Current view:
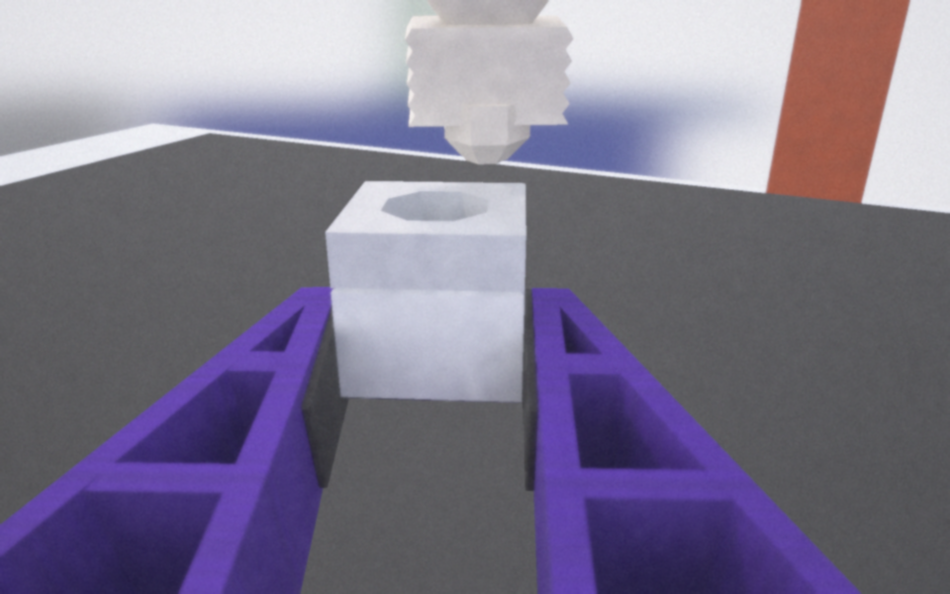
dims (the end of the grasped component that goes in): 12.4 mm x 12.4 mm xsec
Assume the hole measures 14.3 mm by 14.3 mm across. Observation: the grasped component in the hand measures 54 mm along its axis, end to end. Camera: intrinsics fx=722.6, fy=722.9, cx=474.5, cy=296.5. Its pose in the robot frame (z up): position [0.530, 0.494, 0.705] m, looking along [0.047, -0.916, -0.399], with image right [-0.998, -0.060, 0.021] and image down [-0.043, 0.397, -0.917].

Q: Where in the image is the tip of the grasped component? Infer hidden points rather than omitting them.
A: [486, 156]
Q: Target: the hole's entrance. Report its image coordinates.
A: [436, 205]
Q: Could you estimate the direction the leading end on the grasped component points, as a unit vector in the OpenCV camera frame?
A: [0.00, 0.87, 0.50]
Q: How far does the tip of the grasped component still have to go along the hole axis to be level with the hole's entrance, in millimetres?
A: 4 mm
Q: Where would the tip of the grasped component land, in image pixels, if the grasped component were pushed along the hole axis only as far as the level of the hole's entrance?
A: [486, 179]
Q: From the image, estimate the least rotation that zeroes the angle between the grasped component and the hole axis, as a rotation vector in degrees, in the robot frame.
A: [6, 1, 0]
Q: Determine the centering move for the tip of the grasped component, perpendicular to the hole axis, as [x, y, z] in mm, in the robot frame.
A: [6.2, 14.1, -0.2]
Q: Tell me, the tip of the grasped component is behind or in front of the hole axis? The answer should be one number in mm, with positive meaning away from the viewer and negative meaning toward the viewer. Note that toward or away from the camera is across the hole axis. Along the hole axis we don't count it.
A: 14
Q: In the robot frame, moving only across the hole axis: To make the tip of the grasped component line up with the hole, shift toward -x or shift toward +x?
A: +x
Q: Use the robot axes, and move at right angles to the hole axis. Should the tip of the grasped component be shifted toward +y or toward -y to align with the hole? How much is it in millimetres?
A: 14 mm +y
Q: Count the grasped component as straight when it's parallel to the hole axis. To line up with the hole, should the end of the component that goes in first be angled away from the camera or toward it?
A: toward
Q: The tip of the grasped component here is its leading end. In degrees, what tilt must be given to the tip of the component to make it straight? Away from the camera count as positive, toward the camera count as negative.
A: -6°
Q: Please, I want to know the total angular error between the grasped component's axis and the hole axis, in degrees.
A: 6
